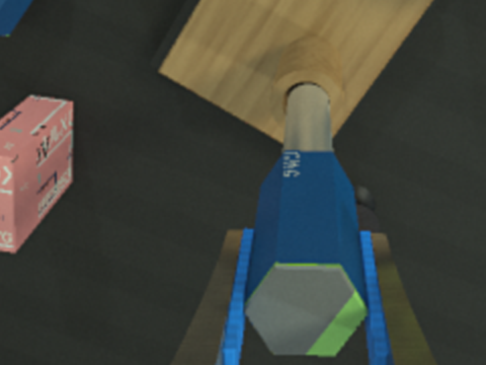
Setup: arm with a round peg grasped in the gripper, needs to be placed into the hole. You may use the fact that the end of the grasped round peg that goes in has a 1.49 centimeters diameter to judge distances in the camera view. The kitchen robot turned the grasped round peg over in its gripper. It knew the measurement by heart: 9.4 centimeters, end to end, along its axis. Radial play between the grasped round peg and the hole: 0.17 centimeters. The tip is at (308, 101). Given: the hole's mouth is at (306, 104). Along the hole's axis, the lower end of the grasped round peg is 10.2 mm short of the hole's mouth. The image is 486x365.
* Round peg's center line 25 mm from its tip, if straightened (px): (304, 137)
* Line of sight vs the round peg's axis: 25 deg
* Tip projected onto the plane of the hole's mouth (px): (309, 89)
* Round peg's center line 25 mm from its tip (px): (308, 136)
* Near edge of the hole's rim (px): (308, 81)
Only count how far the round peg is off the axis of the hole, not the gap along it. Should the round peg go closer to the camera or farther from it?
Farther
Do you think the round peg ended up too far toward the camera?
Yes
